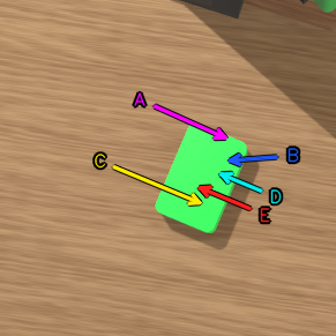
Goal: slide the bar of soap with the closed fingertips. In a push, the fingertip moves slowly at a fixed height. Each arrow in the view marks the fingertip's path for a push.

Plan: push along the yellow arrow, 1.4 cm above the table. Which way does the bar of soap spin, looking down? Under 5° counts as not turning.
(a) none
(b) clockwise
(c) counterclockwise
c
